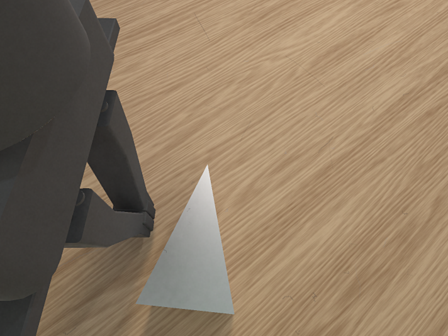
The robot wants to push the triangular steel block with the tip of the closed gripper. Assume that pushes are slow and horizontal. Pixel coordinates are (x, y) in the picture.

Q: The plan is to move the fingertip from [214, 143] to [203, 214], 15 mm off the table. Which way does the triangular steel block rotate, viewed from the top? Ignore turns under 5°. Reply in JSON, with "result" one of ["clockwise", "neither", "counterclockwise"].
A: {"result": "neither"}
